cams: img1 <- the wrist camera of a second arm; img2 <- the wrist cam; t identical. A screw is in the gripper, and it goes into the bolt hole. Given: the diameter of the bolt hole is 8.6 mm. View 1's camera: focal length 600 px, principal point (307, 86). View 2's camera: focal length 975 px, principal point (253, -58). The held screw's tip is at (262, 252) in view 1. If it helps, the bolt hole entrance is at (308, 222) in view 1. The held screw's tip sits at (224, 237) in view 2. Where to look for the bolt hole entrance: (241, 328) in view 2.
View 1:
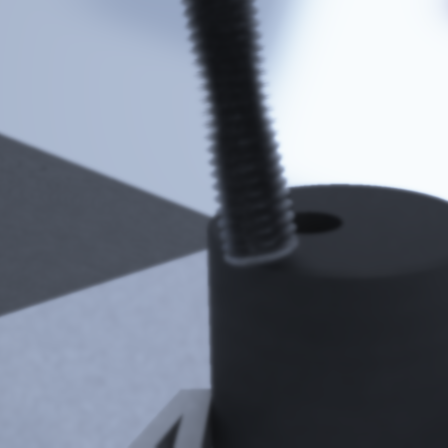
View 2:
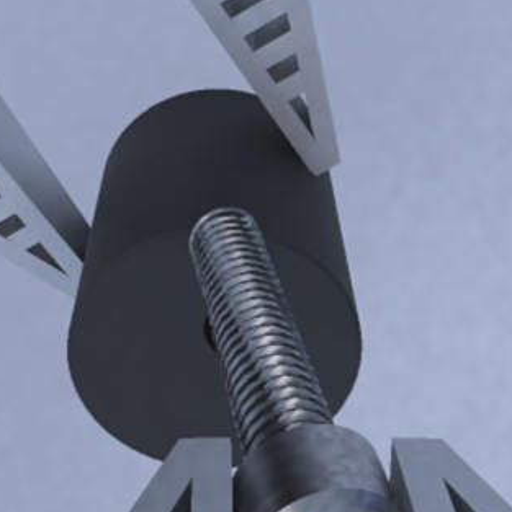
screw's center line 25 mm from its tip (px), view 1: (221, 15)
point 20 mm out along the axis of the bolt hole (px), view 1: (307, 60)
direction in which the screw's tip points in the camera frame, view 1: [0.17, 0.99, 0.01]
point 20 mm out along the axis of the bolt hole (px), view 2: (245, 472)
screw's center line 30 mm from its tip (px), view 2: (293, 452)
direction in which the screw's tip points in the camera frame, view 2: [-0.21, -0.30, 0.93]
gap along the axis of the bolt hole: 0.8 mm
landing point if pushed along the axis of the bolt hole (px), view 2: (224, 232)
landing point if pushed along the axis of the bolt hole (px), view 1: (262, 260)
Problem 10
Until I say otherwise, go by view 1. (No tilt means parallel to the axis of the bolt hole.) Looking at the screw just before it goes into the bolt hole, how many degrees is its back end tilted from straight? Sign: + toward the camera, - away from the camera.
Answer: -6°
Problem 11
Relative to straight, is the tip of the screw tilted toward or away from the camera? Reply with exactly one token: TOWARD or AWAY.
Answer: TOWARD
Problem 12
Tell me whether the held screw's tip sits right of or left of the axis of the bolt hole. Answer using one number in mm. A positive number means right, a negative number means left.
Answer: -5.2
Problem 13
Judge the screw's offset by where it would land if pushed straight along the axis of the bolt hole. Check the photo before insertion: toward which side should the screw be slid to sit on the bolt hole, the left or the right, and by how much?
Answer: The right, 5.2 mm
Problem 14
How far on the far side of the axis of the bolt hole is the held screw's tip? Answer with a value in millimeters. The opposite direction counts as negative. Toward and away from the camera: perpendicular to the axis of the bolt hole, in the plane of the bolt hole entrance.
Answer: -11.8
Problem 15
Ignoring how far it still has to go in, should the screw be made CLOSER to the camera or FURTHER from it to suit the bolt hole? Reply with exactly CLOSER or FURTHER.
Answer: FURTHER
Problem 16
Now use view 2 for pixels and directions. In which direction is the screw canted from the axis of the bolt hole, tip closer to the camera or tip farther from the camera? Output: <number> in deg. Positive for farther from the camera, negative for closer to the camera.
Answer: 0
